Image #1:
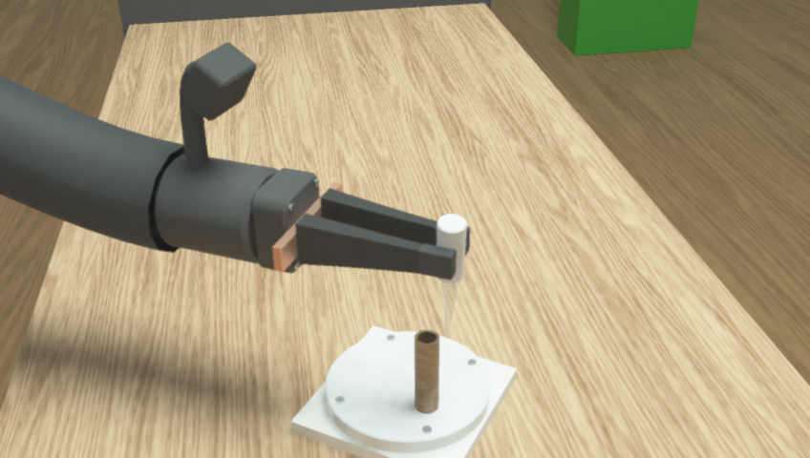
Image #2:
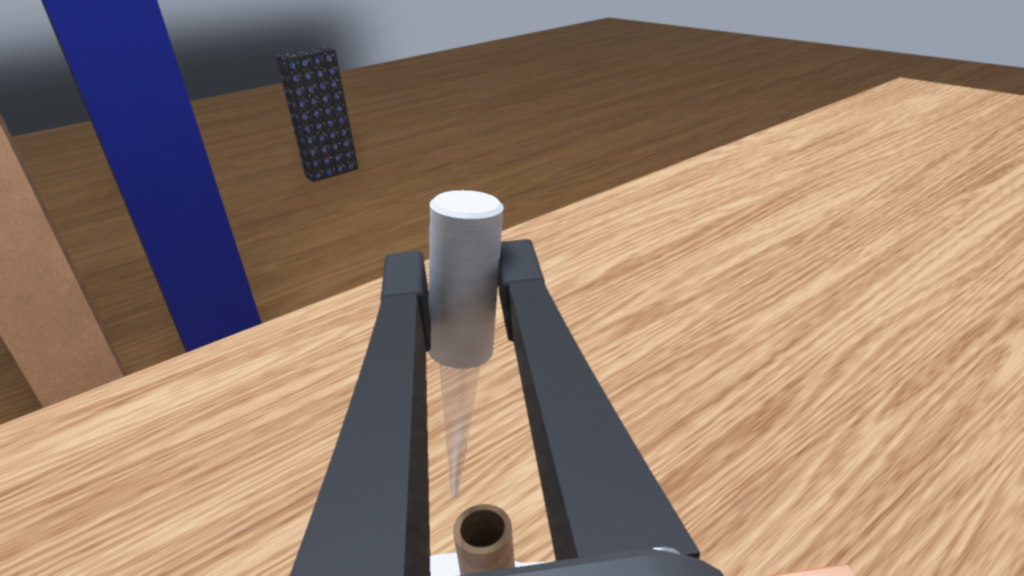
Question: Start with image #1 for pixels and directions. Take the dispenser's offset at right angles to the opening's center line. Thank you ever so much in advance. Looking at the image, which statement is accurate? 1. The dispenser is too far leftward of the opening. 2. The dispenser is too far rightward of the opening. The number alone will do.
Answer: 2

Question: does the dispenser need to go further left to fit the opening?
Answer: yes

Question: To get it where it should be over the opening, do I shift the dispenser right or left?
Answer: left

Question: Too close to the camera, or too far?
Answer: Too far.

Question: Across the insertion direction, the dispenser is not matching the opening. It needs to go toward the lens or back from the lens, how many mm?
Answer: Toward the lens, 3 mm.

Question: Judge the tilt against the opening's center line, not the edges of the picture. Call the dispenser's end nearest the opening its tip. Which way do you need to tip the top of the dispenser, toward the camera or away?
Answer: away
